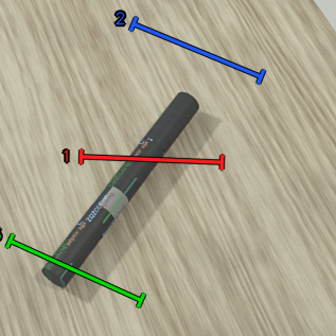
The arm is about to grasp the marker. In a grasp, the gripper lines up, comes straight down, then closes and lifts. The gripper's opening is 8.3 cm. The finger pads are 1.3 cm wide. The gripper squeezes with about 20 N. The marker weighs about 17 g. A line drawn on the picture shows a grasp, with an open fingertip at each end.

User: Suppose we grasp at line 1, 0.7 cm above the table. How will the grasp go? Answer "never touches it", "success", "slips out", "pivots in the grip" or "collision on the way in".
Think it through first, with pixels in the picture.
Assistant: Open fingertips: (81, 156) and (221, 162)
Way in: clear.
The fingers overlap it by 0.9 cm from their tips.
Width at the pads: 2.4 cm
Once gripped, the pads press on it head-on.
Weight: about 17 g
Center of mass: (125, 183), 2.2 cm horizontally from the middle of where it's gripped
The pads can hold that.
Answer: success
